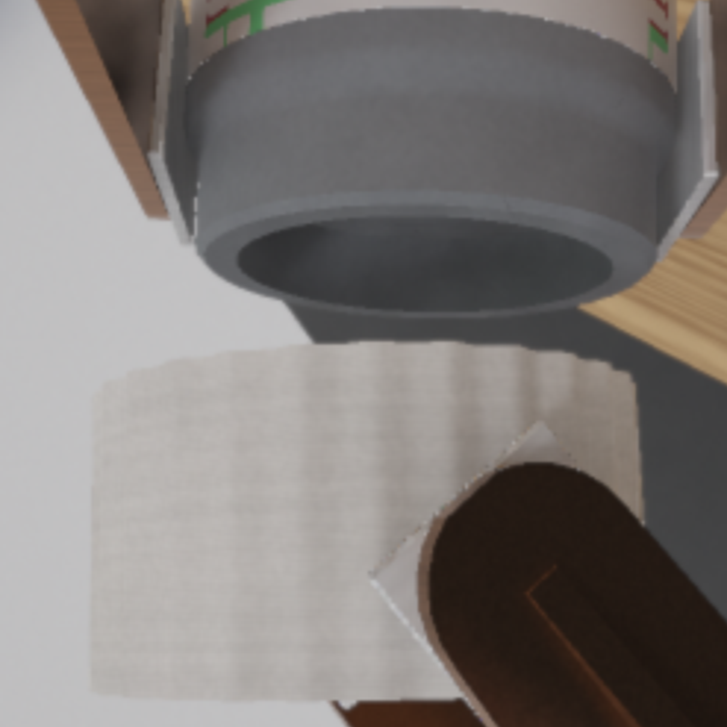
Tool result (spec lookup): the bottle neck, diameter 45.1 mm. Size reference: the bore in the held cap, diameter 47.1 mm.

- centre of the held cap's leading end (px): [363, 400]
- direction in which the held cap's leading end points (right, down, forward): [-0.02, -0.98, 0.18]
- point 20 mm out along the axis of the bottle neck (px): [416, 472]
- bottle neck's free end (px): [422, 271]
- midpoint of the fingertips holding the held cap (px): [353, 506]

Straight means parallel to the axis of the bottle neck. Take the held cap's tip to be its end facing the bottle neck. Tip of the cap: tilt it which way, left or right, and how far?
3.5° to the right

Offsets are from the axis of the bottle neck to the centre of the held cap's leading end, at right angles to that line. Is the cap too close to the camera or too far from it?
Too close

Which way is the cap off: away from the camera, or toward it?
toward
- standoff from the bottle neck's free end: 13.4 mm
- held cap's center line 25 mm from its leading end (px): [370, 666]

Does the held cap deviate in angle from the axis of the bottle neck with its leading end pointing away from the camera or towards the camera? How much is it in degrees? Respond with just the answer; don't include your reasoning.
away, 1.7°

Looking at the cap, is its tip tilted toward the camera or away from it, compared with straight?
away
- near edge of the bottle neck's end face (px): [430, 204]
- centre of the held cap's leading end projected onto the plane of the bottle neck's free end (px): [369, 264]
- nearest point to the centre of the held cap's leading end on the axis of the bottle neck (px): [418, 405]
